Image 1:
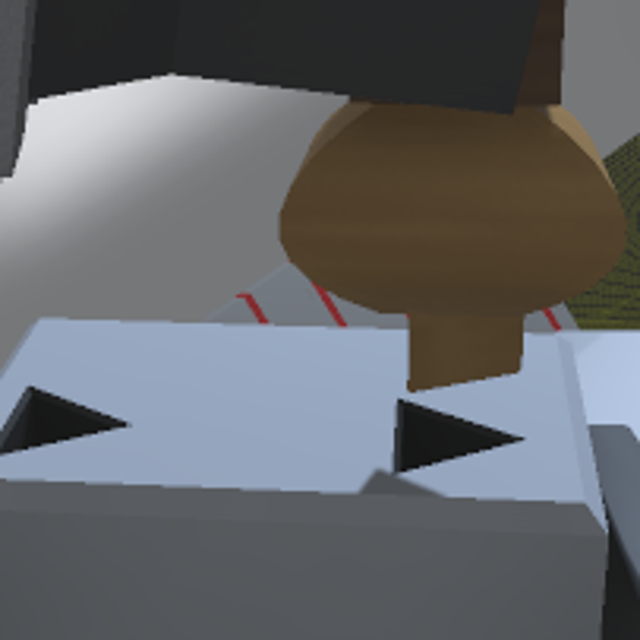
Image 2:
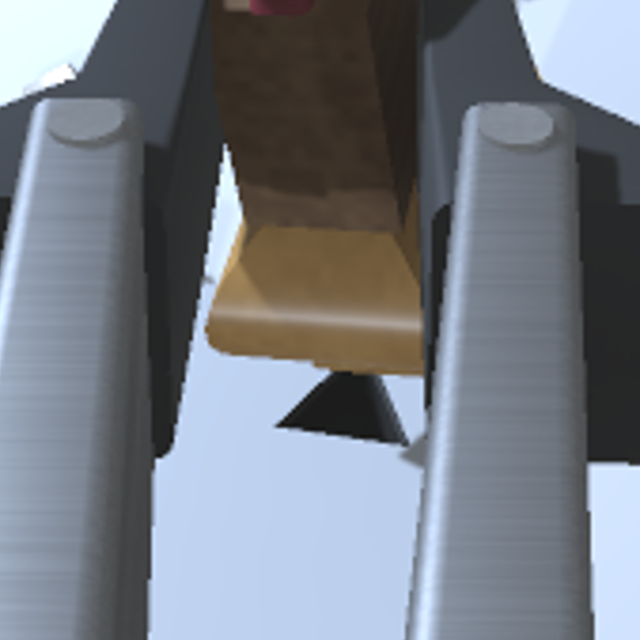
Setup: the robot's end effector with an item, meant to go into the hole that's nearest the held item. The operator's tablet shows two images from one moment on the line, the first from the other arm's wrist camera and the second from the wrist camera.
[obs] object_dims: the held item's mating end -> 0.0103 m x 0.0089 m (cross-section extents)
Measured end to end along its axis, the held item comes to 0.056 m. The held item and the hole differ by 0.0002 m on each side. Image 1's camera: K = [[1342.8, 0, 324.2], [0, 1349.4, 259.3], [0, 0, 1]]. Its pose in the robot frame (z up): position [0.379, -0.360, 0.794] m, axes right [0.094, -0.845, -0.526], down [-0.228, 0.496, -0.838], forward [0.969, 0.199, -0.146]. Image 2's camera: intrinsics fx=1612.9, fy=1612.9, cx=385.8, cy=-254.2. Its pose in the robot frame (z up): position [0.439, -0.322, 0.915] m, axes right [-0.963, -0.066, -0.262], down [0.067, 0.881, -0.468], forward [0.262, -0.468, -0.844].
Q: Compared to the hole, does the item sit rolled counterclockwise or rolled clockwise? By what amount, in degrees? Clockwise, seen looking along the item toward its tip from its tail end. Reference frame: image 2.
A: 1° clockwise
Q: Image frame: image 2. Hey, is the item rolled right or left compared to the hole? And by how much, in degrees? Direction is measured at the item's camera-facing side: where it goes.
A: 1° left
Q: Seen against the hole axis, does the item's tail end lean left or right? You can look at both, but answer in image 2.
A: Left
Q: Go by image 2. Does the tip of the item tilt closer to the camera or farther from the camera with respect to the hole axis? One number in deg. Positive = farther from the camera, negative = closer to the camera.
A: -1
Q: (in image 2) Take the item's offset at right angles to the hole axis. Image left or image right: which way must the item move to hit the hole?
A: Image left
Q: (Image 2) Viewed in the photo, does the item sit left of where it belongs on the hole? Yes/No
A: No
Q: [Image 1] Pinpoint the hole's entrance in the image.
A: (438, 436)
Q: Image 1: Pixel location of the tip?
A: (446, 370)
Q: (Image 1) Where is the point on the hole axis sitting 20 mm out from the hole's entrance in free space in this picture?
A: (445, 213)
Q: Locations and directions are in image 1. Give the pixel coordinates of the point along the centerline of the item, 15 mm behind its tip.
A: (451, 188)
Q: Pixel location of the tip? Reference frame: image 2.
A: (376, 347)
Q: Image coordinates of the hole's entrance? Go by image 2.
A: (350, 402)
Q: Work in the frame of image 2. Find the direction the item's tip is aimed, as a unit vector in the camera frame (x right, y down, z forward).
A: [0.12, 0.87, 0.48]
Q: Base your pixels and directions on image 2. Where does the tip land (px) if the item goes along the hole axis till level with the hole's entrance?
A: (378, 402)
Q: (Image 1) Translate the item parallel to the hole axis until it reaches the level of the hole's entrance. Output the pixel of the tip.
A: (444, 452)
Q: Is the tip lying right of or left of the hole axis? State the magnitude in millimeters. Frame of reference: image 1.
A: 0.5 mm right
